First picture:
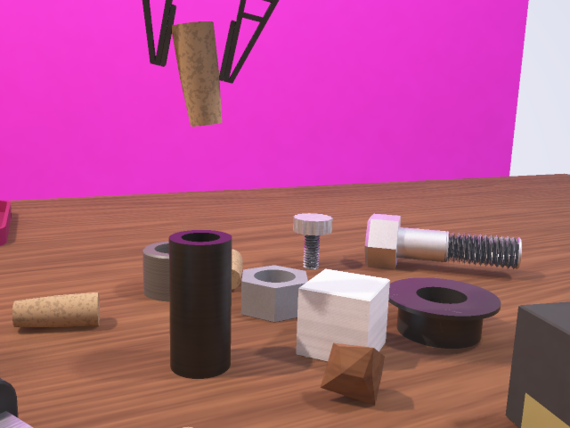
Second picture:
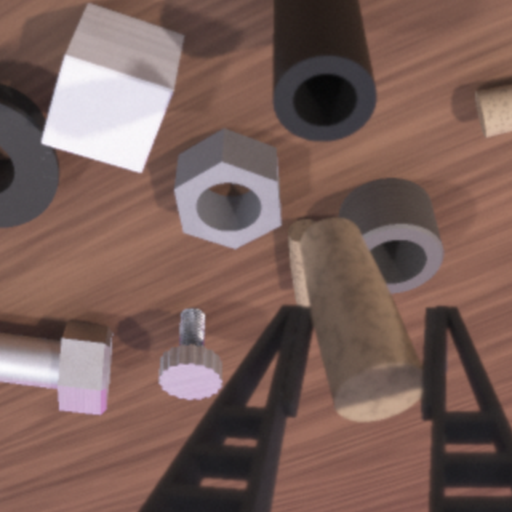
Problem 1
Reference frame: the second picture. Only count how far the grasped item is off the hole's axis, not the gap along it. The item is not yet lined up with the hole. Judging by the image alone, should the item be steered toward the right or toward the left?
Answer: Toward the right

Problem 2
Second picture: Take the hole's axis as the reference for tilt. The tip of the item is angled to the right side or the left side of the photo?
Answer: It is angled to the left side.

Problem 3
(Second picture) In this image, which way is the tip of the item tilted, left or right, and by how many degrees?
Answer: Left, 8 degrees

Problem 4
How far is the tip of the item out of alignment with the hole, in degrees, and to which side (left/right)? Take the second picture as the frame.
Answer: 8 degrees, left

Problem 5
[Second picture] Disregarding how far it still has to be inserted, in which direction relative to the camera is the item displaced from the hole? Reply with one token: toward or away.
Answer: away

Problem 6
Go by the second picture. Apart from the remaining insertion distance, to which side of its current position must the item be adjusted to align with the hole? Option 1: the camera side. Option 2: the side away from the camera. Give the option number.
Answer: 1

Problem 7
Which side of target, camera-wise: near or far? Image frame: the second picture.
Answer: Far.
